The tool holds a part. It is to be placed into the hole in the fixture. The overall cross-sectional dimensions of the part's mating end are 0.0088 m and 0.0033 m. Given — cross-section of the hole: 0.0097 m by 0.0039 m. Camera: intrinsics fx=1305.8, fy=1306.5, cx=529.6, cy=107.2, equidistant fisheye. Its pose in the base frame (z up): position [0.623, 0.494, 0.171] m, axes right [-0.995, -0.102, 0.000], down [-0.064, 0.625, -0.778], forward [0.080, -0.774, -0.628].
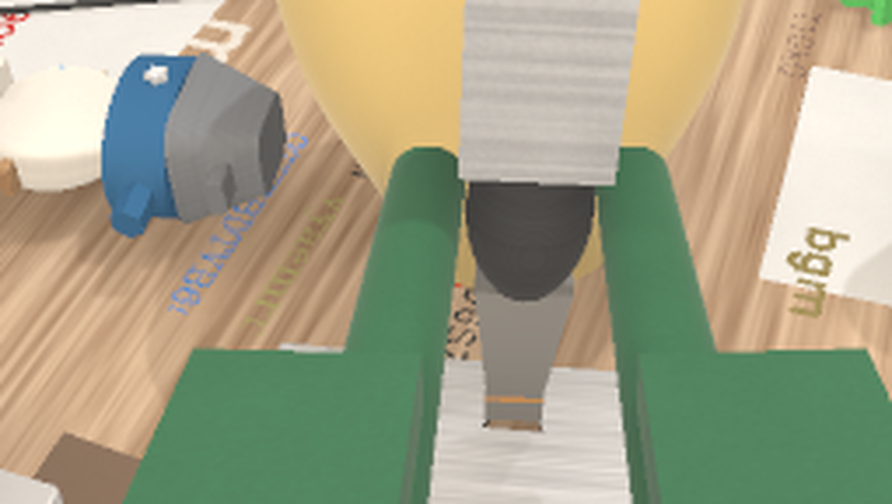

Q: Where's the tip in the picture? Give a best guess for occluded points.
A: (512, 412)
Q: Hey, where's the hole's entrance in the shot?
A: (513, 420)
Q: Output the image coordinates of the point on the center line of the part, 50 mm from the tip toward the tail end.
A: (533, 172)
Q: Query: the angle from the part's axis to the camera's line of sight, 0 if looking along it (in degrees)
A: 37°
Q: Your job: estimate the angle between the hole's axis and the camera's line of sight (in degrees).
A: 37°
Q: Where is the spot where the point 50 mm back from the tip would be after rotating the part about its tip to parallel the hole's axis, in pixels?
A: (508, 169)
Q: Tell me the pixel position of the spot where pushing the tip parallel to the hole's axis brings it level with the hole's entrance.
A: (512, 428)
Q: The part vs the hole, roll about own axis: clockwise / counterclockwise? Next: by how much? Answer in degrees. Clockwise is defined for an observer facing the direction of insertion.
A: Counterclockwise, 6°
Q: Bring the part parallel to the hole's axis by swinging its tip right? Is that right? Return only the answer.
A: Yes
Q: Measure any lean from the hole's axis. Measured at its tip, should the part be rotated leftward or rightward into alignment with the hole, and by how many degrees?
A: Rightward, 3°
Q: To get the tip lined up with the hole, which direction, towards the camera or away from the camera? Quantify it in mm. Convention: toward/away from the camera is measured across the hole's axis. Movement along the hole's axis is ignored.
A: Away, 2 mm
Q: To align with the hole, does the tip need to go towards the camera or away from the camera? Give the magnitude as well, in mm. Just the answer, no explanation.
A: Away, 2 mm
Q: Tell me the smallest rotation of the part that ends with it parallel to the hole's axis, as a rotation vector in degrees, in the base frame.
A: [0, 4, 0]
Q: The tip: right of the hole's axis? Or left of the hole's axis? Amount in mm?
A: 0 mm
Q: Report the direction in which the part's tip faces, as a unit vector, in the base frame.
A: [0.06, 0.00, -1.00]
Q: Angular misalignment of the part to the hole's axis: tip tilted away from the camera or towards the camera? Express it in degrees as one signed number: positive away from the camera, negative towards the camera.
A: 1
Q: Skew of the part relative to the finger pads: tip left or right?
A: Left
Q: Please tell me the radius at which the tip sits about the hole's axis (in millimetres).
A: 2 mm
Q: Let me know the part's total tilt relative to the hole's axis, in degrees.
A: 4°
